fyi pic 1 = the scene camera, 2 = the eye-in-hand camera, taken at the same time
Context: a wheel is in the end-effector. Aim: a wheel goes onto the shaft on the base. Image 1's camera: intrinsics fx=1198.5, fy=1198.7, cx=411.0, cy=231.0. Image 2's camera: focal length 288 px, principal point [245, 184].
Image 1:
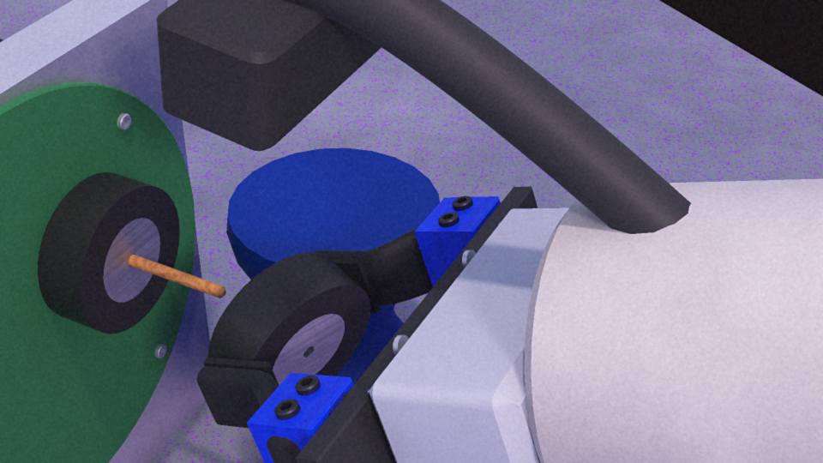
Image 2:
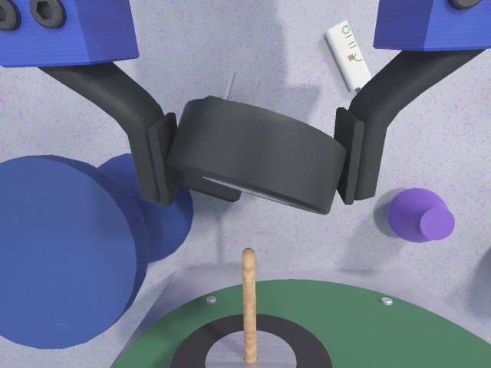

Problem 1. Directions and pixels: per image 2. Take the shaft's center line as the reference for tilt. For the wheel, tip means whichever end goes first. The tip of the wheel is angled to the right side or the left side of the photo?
It is angled to the left side.
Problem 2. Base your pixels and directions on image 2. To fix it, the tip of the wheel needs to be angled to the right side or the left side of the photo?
It needs to be angled to the right side.
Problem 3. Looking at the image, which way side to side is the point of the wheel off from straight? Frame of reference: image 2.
Left
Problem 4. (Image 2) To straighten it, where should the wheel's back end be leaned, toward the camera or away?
It should be leaned toward the camera.
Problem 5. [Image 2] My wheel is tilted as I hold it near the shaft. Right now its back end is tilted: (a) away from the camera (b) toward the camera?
a
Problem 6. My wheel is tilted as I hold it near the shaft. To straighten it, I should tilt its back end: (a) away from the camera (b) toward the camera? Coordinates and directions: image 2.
b
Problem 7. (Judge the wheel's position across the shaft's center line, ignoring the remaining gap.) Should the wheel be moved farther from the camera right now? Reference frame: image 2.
No
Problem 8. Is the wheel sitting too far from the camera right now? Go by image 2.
Yes
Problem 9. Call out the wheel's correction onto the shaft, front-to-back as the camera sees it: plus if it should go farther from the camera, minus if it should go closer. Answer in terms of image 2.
-2.3 mm
